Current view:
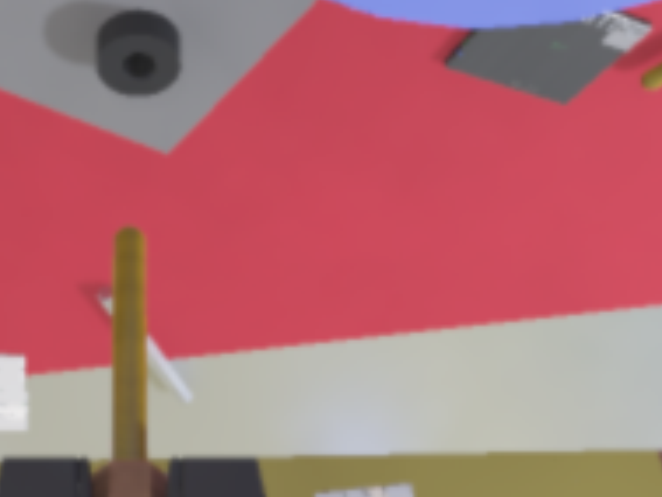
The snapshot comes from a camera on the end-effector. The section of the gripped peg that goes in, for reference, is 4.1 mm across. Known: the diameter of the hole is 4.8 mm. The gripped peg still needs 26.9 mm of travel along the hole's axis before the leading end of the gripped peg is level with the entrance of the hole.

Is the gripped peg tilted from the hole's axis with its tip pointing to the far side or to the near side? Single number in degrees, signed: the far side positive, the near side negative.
0
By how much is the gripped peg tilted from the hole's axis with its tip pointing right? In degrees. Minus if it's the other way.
0
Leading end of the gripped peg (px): (129, 229)
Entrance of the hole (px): (138, 66)
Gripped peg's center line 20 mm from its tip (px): (129, 368)
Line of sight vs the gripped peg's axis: 55°
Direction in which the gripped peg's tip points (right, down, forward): [0.00, -0.84, 0.55]
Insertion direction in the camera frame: [0.00, -0.84, 0.55]
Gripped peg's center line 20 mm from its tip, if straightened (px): (129, 368)
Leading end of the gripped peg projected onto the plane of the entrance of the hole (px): (129, 77)
